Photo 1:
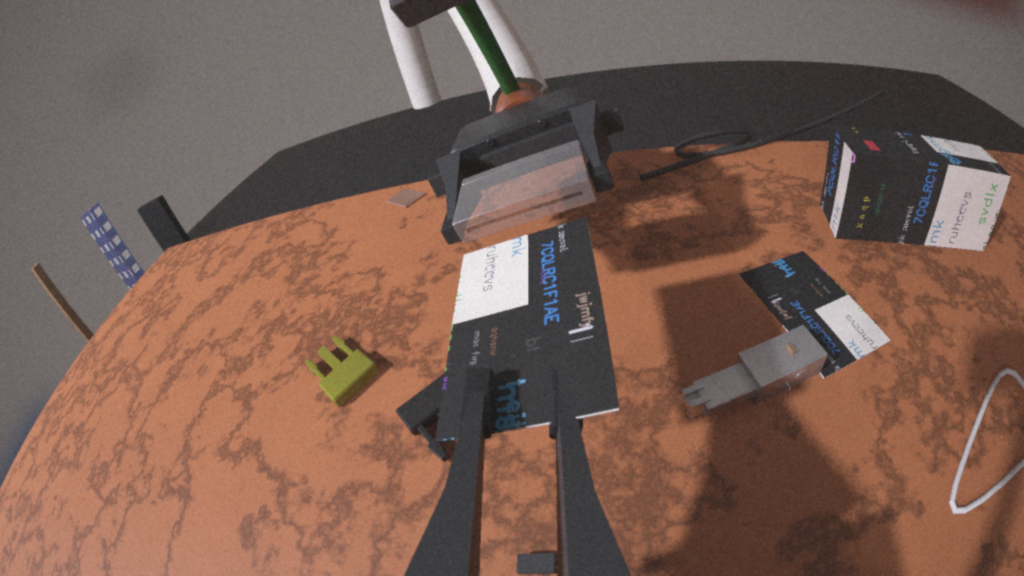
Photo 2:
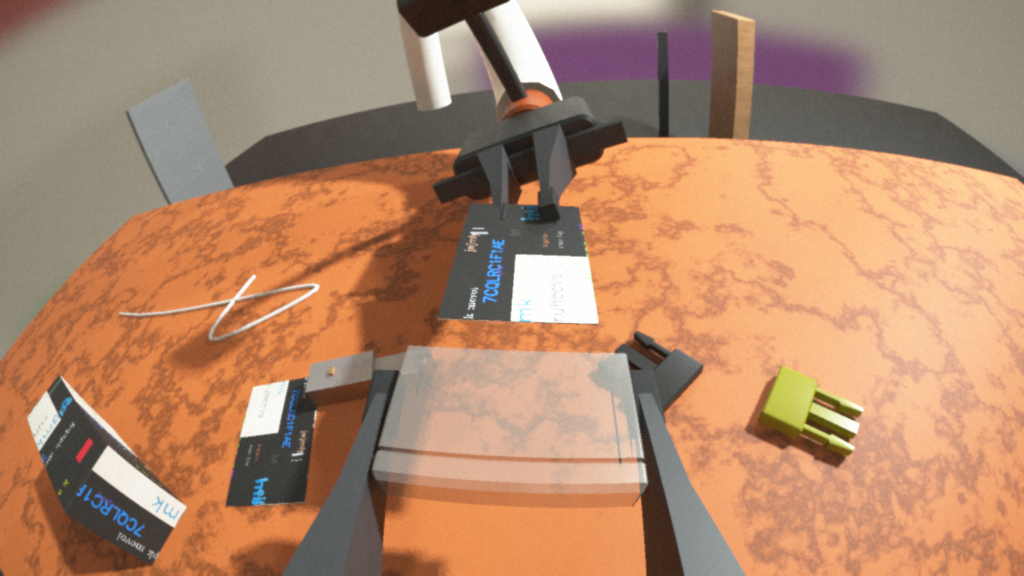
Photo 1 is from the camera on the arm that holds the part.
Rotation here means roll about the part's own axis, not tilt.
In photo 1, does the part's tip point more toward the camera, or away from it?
Away
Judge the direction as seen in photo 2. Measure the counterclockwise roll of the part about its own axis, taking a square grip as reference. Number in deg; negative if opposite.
-22
